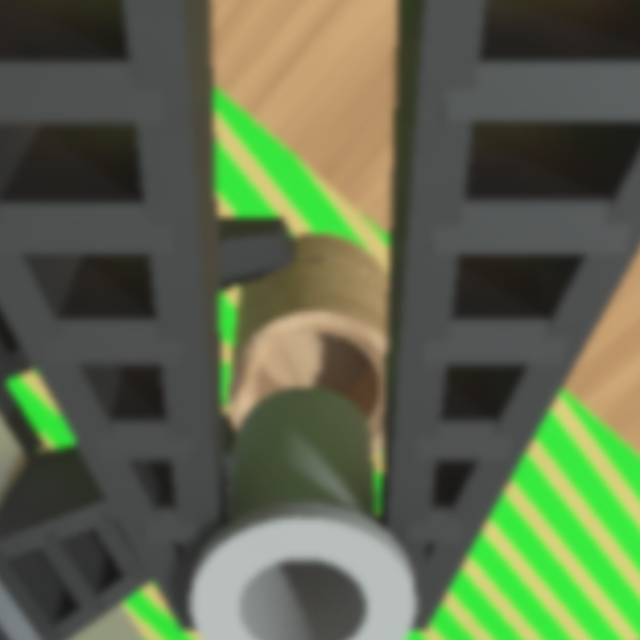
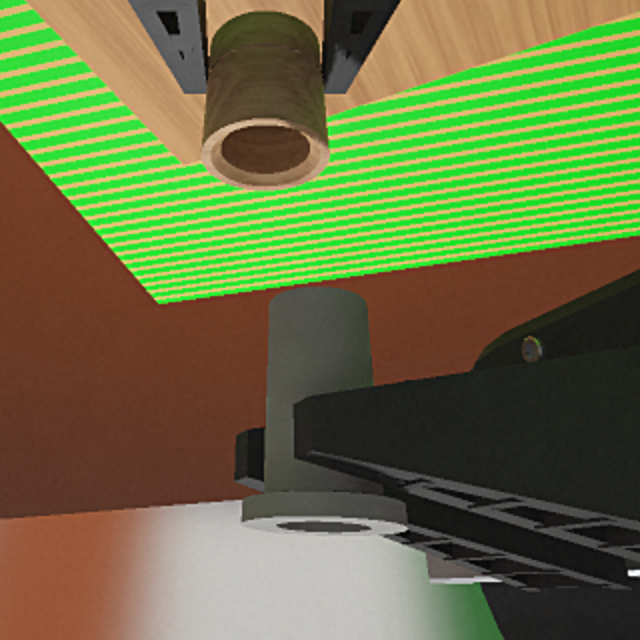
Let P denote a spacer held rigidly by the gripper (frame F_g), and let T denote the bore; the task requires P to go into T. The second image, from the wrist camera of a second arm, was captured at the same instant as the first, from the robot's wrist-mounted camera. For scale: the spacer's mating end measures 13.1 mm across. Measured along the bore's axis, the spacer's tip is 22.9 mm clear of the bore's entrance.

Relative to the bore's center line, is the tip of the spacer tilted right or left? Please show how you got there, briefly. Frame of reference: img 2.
Tip at (318, 306)
20 mm back along its center line: (322, 488)
If it were straight, that would be at (329, 489)
The difference has a component of 6.9 px left
At about 9.03 px/mm, that's 6.9 / 9.03 = 0.8 mm
Its rear end leans asin(0.8 / 20) = 2° that way, so its tip points right
Final answer: right

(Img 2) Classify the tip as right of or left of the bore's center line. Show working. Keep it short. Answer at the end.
Tip at (318, 306), bore at (265, 157)
Gap along the axis ≈ 22.9 mm
Pushed straight in, it lands at (308, 162)
Its miss has a component of 43.2 px right
Scale that way ≈ 6.24 px/mm
Offset = 43.2 / 6.24 = 6.9 mm
Final answer: right

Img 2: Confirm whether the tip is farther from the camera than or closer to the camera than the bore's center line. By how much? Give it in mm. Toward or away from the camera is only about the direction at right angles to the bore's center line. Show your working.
Img 2: tip at (318, 306), bore at (265, 157)
Img 1: tip at (303, 447), bore at (317, 396)
Let g be the gap along the axis, d the offset away from img 2's camera, and s the offset to the right in img 2
s ≈ 6.9 mm
In img 2 it looks 19.8 mm out along the axis: 0.83 g + 0.55 d - 0.02 s = 19.8
In img 1 it looks -1.4 mm across the axis (right is positive): 0.91 d - 0.41 s = -1.4
Solving: g = 23.0 mm, d = 1.6 mm
Final answer: farther, 1.6 mm
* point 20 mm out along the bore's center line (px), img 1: (319, 492)
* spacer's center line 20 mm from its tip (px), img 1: (303, 582)
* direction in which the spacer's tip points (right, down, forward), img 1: [0.01, -0.63, 0.78]
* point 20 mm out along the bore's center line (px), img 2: (266, 281)
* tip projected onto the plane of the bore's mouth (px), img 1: (303, 340)
